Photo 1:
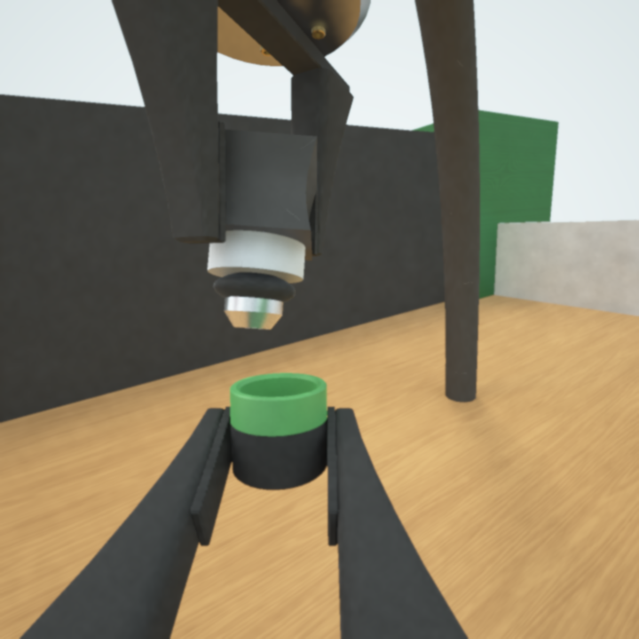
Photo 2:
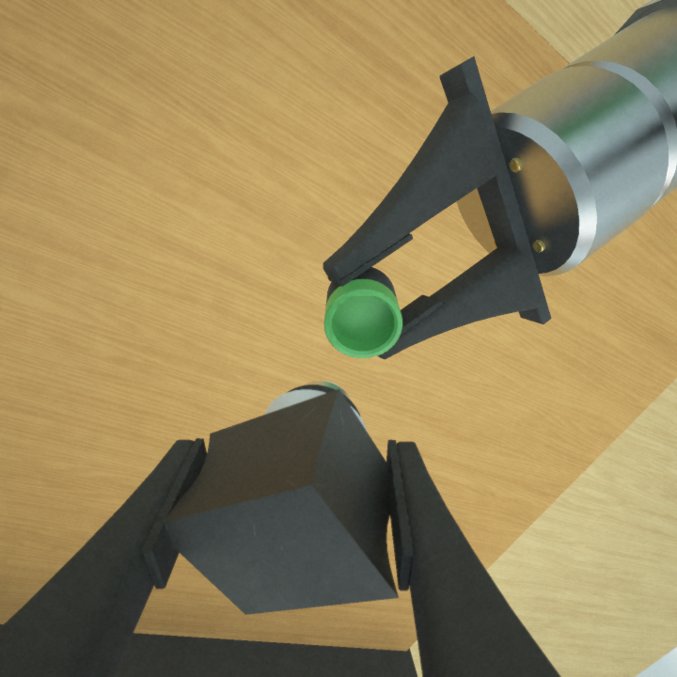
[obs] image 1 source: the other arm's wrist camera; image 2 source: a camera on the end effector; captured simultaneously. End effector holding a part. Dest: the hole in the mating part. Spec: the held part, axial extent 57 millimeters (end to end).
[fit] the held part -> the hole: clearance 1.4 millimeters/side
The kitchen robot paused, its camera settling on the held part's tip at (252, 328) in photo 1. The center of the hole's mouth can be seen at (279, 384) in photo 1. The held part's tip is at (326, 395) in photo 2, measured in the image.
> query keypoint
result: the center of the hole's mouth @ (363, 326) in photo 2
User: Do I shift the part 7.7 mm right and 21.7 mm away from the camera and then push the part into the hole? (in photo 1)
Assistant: Not yet. That move goes the wrong way. Tilt the part's rear end 5.6 deg left and 7.3 deg towards the camera, pivoting on its tip. Move the part 7.7 mm right and 21.7 mm towards the camera. Then guide it straight in.

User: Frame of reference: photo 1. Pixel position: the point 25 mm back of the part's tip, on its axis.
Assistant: (258, 255)

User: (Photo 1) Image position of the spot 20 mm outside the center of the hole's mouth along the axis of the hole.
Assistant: (277, 314)

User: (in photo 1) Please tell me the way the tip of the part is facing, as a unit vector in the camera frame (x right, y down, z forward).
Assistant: [-0.06, 1.00, -0.06]

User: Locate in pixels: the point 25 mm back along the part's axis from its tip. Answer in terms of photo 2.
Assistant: (309, 449)

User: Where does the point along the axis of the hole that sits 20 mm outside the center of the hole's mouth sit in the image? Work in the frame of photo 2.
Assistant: (365, 357)

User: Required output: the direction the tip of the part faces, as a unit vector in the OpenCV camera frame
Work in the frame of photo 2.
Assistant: [0.16, -0.48, 0.86]

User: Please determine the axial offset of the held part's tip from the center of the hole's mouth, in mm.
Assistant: 13.9 mm

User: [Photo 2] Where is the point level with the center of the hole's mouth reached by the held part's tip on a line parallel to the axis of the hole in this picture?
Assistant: (328, 371)

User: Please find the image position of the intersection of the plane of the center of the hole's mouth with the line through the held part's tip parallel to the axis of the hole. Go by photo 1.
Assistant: (253, 368)
